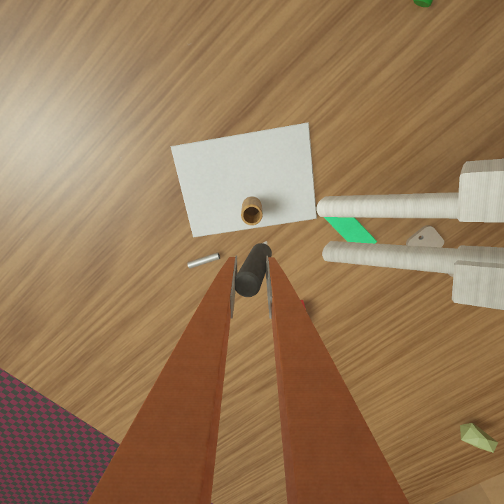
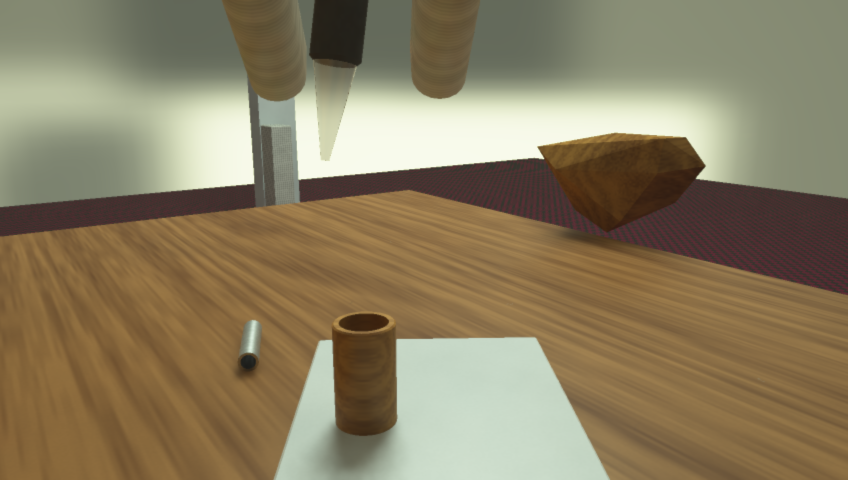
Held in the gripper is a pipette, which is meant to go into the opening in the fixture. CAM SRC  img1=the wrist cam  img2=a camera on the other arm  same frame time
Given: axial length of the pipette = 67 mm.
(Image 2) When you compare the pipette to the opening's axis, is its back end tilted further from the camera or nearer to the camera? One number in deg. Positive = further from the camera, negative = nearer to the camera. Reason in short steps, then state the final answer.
If it were straight, the pipette would be seen about 83° from end-on
It's seen about 91° from end-on
Its back end leans 91 - 83 = 8° further from the camera, so its tip points nearer to the camera
Answer: 8

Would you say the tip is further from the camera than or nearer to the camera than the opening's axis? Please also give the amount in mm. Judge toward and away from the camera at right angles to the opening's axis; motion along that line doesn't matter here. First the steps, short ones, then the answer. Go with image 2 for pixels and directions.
Image 2: tip at (324, 160), opening at (363, 322)
Image 1: tip at (266, 242), opening at (251, 215)
Let g be the gap along the axis, d the offset away from image 2's camera, and s the offset to the right in image 2
s ≈ -7.7 mm
In image 2 it looks 35.2 mm out along the axis: 0.93 g + 0.36 d + 0.01 s = 35.2
In image 1 it looks 9.2 mm across the axis (right is positive): -0.96 d - 0.27 s = 9.2
Solving: g = 40.8 mm, d = -7.4 mm
Answer: 7.4 mm nearer

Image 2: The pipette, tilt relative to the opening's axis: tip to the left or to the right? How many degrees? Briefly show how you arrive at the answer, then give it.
Tip at (324, 160)
30 mm back along its center line: (339, 20)
If it were straight, that would be at (319, 15)
The difference has a component of 20.1 px to the right
At about 4.8 px/mm, that's 20.1 / 4.8 = 4.2 mm
Its back end leans asin(4.2 / 30) = 8° that way, so its tip points to the left
Answer: 8° left

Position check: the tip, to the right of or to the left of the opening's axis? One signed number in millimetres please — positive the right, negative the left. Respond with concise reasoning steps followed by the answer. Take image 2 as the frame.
Tip at (324, 160), opening at (363, 322)
Gap along the axis ≈ 40.7 mm
Pushed straight in, it lands at (331, 335)
Its miss has a component of 32.5 px to the left
Scale that way ≈ 4.2 px/mm
Offset = 32.5 / 4.2 = 7.7 mm
Answer: -7.7
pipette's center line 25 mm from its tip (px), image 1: (260, 254)
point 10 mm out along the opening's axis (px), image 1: (251, 219)
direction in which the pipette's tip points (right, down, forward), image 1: [0.16, -0.29, 0.94]
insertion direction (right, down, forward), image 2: [0.00, 0.97, 0.24]
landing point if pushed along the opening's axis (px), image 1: (264, 222)

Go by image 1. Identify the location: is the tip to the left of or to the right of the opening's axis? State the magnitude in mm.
8.8 mm right

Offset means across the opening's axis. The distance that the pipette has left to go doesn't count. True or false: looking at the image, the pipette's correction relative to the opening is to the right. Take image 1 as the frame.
False
